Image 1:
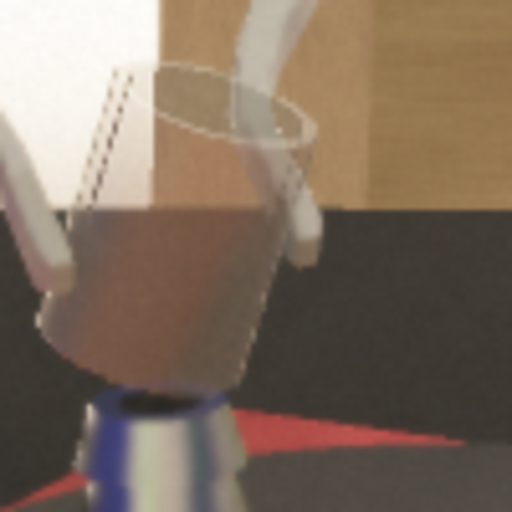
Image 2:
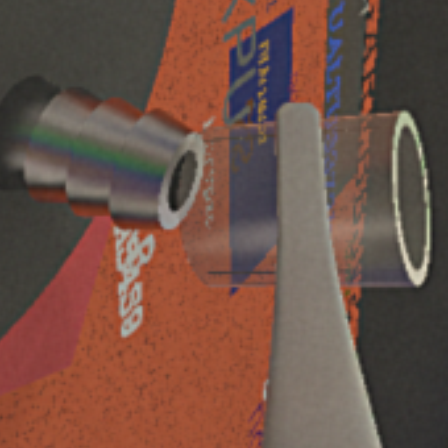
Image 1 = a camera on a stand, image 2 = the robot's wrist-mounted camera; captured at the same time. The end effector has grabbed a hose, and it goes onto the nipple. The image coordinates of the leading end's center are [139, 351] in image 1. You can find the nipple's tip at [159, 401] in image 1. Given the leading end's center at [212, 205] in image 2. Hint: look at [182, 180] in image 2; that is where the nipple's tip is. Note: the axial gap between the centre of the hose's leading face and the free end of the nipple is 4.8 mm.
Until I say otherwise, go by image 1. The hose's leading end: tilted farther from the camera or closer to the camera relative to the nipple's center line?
Farther

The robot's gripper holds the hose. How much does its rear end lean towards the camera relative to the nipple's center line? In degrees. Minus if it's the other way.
6

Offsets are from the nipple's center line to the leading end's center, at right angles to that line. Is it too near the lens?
No

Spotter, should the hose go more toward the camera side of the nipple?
Yes

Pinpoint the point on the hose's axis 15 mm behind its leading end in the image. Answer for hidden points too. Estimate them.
[184, 206]

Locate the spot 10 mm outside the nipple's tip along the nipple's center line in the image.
[155, 299]

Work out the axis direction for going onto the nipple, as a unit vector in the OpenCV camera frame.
[-0.01, 0.96, 0.28]

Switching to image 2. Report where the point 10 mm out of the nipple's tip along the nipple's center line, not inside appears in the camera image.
[254, 202]

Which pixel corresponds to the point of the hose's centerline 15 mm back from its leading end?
[326, 200]

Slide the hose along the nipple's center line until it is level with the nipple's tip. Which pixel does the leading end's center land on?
[179, 195]

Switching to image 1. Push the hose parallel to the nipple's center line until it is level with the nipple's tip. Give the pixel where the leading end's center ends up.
[141, 399]
